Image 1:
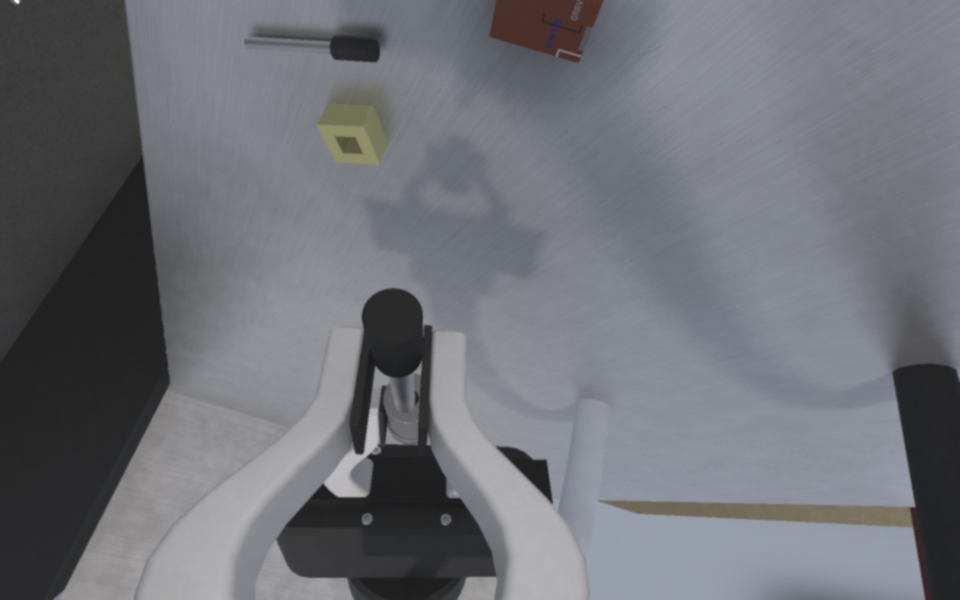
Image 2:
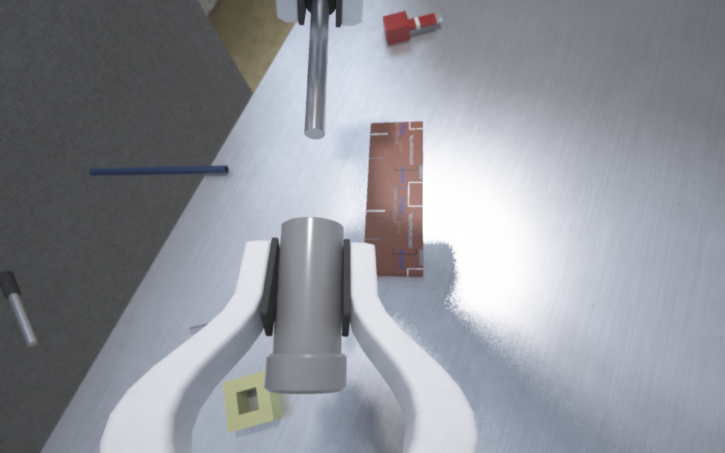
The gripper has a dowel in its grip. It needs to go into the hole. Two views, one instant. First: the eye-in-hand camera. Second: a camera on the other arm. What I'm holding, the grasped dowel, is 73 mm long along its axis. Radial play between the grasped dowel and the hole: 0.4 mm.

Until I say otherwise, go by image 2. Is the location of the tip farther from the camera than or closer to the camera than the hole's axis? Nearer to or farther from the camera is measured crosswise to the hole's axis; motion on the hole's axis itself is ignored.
Closer
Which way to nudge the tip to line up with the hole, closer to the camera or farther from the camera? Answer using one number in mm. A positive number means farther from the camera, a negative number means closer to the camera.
7.5
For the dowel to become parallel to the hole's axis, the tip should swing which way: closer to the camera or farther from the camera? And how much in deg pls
0°
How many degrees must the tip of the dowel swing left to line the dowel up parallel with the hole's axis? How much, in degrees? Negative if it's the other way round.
0
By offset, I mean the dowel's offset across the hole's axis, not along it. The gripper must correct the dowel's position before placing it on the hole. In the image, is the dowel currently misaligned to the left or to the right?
To the left
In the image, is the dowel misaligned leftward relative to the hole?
Yes
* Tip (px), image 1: [405, 402]
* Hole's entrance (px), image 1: [409, 397]
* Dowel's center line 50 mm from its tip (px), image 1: [398, 353]
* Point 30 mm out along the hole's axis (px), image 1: [406, 375]
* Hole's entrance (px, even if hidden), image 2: [312, 226]
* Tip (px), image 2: [314, 134]
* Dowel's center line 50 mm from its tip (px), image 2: [320, 4]
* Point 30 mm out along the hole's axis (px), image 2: [316, 137]
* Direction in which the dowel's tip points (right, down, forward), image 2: [0.00, 0.95, -0.30]
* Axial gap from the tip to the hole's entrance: 26.7 mm
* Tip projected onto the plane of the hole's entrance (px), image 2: [310, 218]
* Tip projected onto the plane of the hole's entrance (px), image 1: [407, 418]
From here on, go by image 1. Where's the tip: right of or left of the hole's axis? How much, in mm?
Left, 0.2 mm
